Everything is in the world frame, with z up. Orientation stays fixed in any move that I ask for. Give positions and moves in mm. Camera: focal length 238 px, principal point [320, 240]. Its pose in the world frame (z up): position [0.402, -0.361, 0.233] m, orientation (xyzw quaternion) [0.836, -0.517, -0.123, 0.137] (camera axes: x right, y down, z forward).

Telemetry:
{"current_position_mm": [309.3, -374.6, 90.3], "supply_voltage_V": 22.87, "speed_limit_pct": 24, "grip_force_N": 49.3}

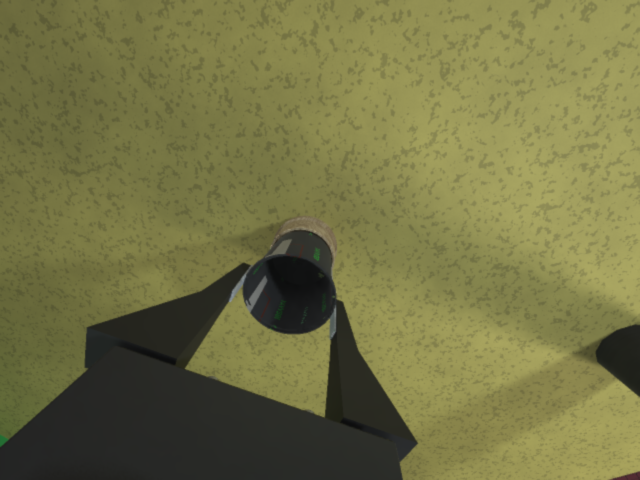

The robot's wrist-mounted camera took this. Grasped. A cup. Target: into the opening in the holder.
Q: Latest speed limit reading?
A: 24%
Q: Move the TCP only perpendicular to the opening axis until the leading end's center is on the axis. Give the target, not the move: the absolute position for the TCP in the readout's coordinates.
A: [309.5, -374.6, 90.3]
